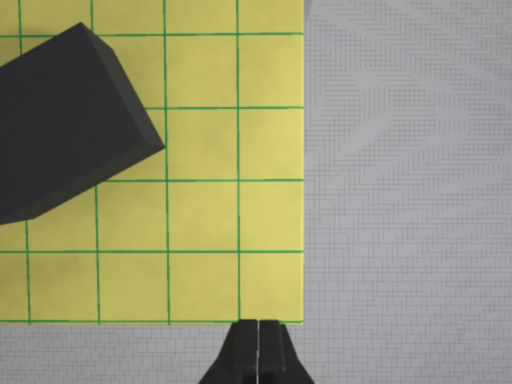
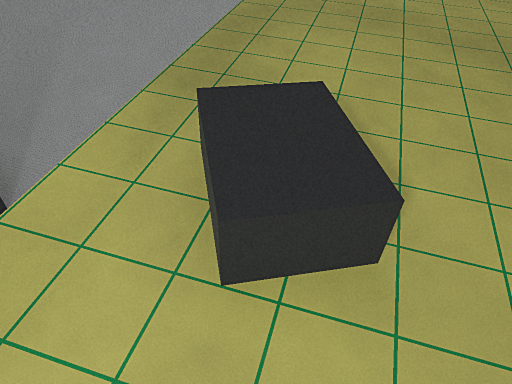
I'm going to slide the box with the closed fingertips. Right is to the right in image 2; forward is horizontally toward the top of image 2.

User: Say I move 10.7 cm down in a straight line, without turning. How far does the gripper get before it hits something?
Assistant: All the way
